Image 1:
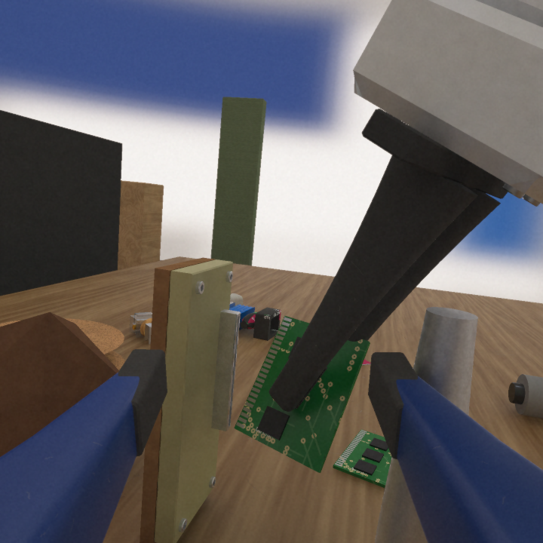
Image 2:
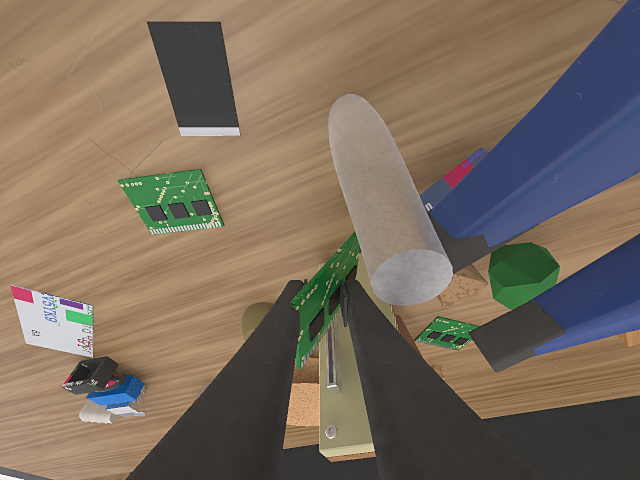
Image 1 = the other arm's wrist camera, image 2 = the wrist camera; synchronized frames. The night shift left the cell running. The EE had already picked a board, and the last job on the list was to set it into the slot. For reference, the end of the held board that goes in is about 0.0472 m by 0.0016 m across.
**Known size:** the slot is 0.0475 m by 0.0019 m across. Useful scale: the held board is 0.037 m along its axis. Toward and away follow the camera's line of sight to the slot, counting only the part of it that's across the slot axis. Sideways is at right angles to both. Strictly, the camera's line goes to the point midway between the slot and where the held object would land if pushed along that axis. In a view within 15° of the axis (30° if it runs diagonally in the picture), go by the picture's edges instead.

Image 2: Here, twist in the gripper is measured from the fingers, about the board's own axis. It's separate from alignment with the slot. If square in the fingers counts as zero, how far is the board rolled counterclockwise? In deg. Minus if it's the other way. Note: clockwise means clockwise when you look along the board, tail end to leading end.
-31.6
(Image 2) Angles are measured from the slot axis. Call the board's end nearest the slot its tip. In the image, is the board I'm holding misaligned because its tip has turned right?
No
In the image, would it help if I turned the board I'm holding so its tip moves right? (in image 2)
Yes
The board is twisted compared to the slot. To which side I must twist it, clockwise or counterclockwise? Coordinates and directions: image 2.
Counterclockwise
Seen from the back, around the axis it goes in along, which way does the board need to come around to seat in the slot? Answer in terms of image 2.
Counterclockwise
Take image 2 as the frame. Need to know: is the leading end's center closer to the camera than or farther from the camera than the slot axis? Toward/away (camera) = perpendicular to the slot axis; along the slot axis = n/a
Closer
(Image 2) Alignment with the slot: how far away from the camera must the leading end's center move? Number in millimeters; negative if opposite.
6.4
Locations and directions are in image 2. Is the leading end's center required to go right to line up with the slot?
No
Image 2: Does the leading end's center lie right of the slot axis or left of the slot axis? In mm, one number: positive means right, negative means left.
2.0
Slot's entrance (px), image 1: [233, 372]
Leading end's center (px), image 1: [260, 370]
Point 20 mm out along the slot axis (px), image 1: [280, 382]
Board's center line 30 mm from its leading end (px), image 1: [327, 397]
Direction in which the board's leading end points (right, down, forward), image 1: [-0.80, -0.20, 0.57]
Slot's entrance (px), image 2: [329, 332]
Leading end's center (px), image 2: [329, 324]
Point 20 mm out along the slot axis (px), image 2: [314, 307]
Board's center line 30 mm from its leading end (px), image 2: [331, 273]
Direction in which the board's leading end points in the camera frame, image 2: [0.00, 0.81, 0.59]
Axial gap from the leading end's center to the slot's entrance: 12.5 mm
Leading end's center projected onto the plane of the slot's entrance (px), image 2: [338, 339]
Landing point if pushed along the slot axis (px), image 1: [230, 364]
